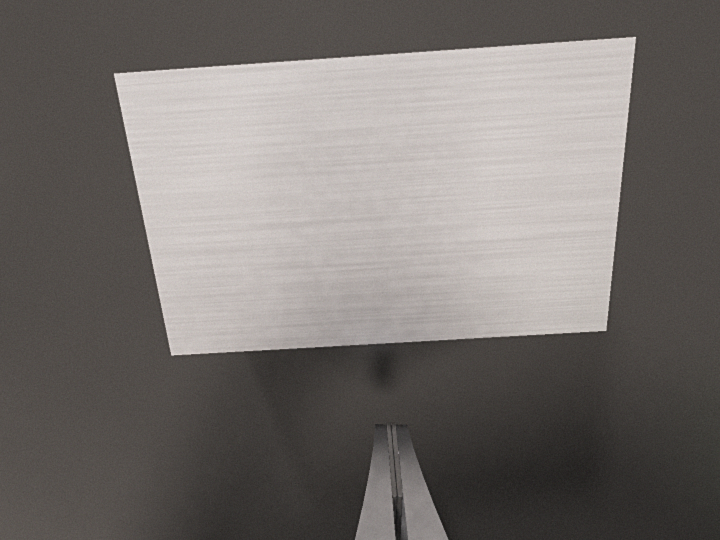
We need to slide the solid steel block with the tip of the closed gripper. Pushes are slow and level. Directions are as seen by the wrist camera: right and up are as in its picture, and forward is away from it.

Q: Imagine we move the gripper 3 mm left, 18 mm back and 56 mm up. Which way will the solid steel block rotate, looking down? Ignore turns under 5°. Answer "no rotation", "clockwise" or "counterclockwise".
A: no rotation

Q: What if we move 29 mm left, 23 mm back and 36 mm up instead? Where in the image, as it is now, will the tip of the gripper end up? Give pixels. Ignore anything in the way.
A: (282, 337)

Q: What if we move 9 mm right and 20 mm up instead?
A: (420, 380)

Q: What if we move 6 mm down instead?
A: (390, 464)

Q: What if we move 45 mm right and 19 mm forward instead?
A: (515, 423)

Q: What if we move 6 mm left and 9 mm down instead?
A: (369, 472)

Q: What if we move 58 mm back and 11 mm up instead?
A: (410, 498)
